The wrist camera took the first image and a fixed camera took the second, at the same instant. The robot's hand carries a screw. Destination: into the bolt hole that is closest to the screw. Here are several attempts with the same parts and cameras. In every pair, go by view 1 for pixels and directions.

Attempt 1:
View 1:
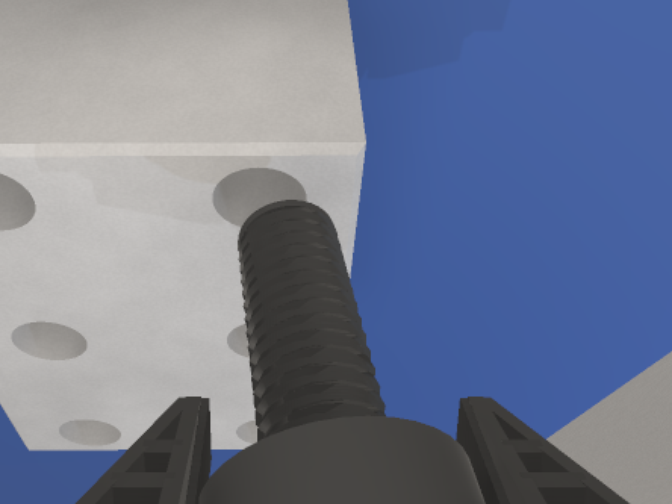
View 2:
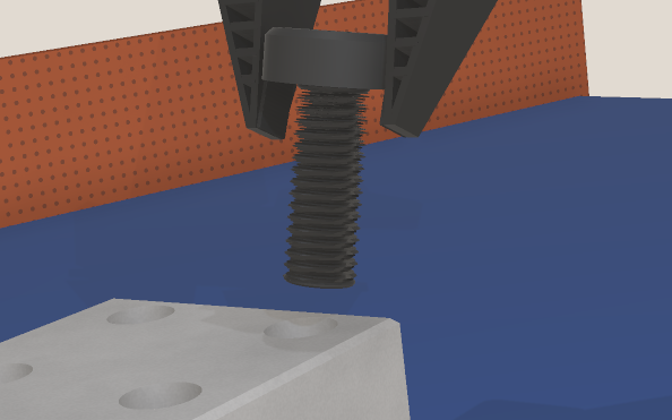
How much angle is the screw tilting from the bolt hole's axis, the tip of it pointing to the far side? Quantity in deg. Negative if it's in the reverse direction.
9.2

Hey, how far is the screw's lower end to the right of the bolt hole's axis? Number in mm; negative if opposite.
6

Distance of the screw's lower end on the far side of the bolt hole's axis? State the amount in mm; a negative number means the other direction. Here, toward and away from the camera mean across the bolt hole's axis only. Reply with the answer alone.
-3
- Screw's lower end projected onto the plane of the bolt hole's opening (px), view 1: (285, 190)

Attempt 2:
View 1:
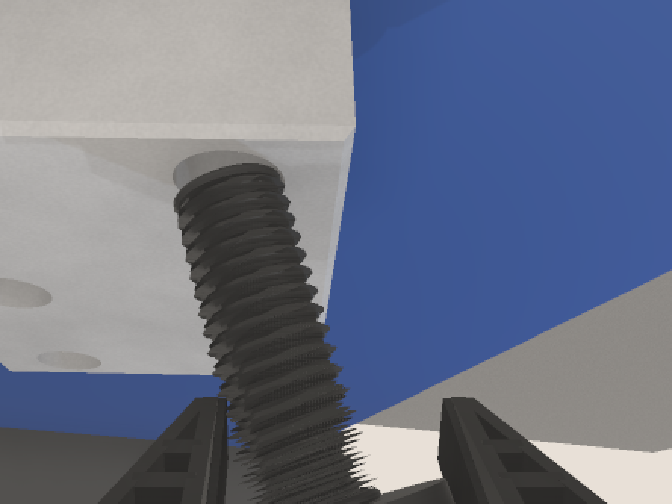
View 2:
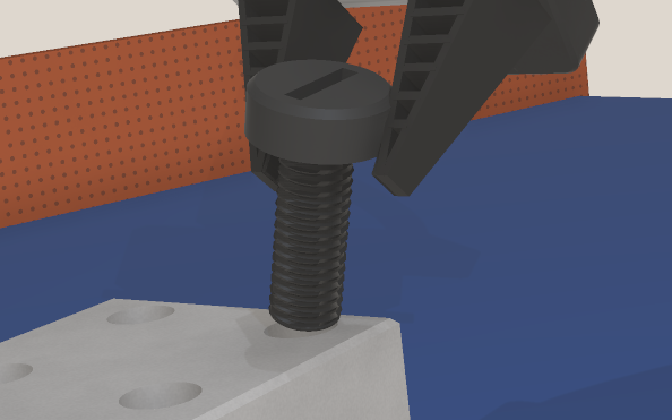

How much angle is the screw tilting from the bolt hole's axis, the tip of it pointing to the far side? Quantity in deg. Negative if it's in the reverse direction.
-4.9

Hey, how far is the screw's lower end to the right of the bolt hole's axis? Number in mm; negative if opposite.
0

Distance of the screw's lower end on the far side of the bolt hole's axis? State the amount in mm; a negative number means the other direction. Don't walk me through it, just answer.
-2
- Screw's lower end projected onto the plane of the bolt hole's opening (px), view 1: (227, 173)

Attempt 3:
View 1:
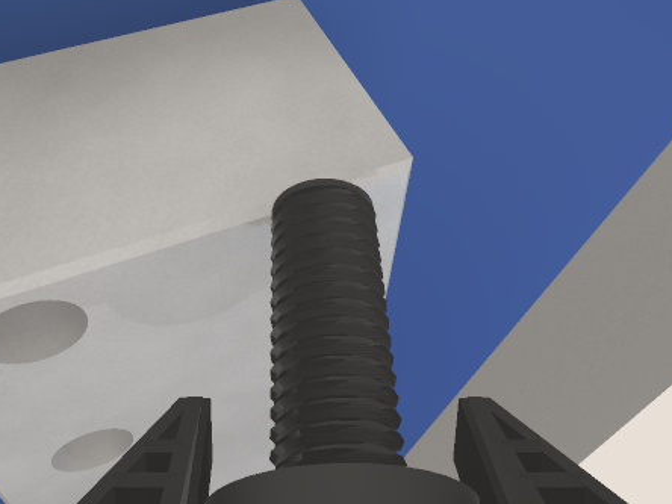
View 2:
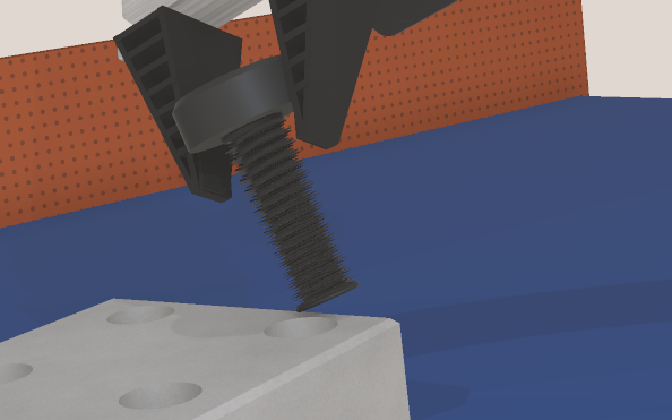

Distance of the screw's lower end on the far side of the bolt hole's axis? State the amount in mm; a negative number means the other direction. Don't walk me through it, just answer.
-15
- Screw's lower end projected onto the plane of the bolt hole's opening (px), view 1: (315, 195)
